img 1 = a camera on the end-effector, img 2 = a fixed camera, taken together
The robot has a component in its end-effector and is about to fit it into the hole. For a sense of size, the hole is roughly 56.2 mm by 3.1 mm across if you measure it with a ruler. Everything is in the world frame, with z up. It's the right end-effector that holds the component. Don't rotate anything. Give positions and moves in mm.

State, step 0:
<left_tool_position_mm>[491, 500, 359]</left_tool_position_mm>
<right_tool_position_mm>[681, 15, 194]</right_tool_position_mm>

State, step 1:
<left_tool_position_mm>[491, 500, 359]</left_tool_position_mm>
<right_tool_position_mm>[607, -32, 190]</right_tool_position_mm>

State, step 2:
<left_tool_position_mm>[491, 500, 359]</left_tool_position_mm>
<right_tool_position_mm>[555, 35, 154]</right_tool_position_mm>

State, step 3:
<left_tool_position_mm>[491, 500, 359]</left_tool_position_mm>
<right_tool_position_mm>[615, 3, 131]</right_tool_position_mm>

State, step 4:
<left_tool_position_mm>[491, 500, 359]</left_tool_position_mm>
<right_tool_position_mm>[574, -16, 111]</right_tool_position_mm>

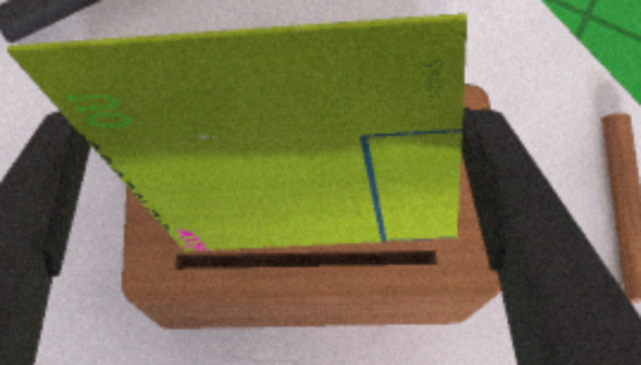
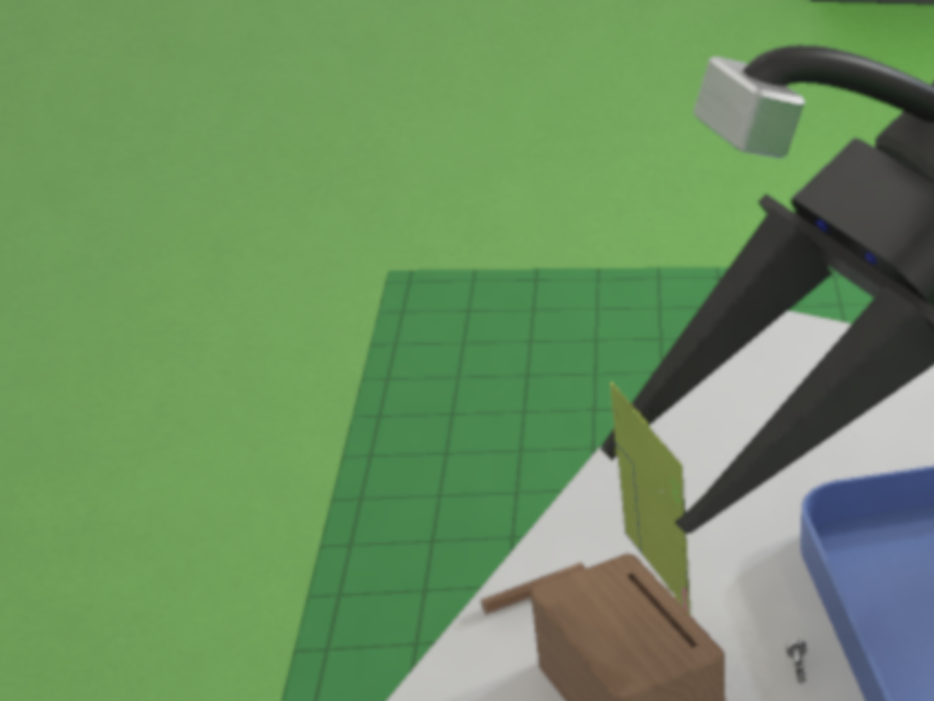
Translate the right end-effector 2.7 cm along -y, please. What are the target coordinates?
[574, -43, 111]
